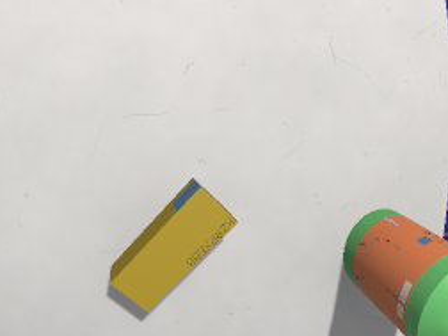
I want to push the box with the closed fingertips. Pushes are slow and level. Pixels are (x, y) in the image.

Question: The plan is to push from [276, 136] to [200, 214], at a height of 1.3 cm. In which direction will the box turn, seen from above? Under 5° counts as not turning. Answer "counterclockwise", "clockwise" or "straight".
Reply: straight
